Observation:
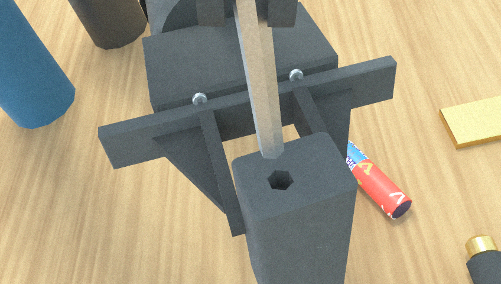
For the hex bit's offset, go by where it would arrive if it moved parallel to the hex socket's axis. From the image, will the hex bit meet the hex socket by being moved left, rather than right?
No
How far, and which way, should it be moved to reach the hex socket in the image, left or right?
1.5 mm right
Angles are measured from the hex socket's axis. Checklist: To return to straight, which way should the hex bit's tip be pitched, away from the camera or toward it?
The tip should be pitched 7° toward the camera.
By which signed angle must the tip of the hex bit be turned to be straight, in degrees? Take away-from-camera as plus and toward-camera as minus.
-7°
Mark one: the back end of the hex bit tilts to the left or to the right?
left
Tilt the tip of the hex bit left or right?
Left
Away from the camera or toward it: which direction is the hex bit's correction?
Toward the camera.
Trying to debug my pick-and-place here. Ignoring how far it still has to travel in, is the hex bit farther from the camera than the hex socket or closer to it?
Farther
